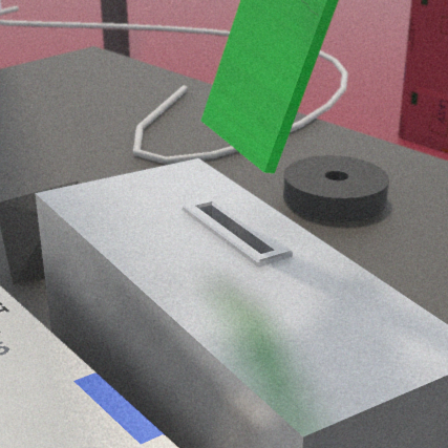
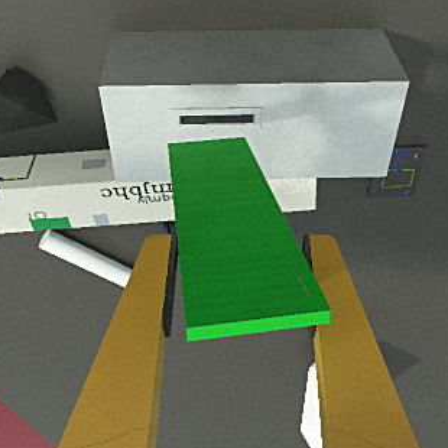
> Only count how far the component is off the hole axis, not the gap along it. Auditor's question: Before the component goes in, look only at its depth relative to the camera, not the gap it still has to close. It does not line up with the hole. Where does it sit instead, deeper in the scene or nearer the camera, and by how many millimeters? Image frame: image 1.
Deeper in the scene, 4 mm

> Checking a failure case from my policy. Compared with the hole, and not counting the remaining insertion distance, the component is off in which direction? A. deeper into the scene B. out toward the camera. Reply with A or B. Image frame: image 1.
A

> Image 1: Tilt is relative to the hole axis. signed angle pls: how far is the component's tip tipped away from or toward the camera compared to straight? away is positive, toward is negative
-4°

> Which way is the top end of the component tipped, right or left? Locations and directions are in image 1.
It's tipped right.

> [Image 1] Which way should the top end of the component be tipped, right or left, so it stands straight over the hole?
It should be tipped left.

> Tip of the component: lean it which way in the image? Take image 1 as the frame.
Right
